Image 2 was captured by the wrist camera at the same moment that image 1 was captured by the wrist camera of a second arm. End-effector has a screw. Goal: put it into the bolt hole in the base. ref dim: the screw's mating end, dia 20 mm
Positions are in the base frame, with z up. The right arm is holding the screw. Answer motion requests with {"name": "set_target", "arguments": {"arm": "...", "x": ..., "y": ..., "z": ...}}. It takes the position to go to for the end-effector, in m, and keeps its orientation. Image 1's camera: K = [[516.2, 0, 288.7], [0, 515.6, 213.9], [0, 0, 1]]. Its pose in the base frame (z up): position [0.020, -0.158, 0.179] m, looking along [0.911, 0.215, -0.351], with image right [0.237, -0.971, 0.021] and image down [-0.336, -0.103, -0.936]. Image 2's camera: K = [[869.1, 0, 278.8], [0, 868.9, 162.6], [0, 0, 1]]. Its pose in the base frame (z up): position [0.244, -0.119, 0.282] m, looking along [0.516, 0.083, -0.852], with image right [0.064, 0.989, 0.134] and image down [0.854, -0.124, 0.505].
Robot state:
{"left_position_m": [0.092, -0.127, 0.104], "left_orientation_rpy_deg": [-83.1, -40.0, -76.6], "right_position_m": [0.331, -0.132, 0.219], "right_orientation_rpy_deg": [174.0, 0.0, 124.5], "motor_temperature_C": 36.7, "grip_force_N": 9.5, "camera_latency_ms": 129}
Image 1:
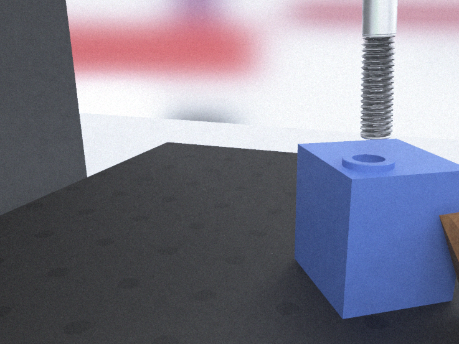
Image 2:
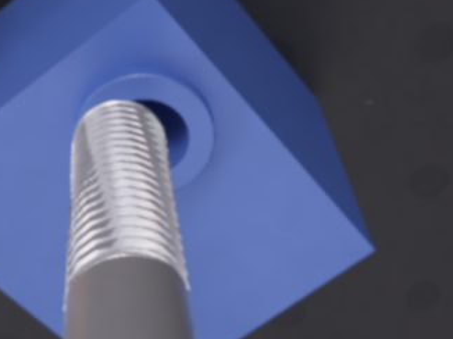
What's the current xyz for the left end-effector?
[0.092, -0.127, 0.104]
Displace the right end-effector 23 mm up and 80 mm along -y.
{"name": "set_target", "arguments": {"arm": "right", "x": 0.331, "y": -0.212, "z": 0.242}}
